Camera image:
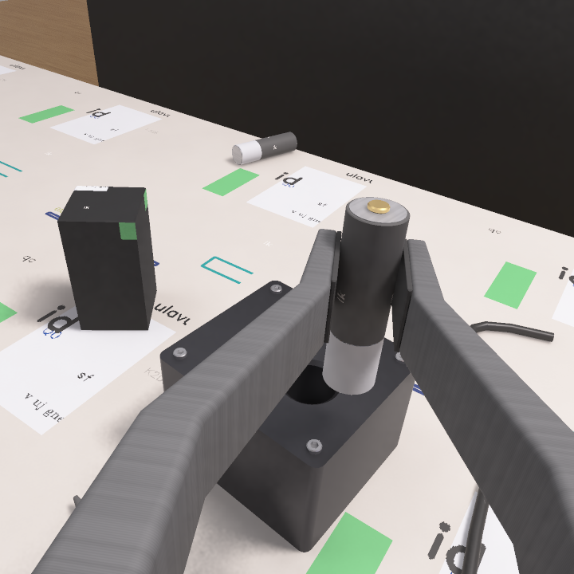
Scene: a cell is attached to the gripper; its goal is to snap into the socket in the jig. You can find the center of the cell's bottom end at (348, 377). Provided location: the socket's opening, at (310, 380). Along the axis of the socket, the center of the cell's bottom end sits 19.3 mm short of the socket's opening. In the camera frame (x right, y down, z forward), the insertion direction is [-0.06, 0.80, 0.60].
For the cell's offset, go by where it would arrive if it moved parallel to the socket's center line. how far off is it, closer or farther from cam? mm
closer, 15 mm

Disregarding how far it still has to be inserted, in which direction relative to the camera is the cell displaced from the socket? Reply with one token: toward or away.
toward

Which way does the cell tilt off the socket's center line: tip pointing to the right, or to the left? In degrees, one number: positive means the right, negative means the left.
0
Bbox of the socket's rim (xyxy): [283, 362, 337, 401]

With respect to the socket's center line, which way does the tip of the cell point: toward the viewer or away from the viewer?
Toward

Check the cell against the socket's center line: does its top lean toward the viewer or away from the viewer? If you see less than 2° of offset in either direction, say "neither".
Away
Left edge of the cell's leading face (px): (322, 372)
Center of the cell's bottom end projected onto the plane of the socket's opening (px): (340, 423)
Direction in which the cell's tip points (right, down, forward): [-0.08, 0.83, 0.55]

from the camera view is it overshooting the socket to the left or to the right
to the right

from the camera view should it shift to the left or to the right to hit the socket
to the left
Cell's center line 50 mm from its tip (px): (378, 209)
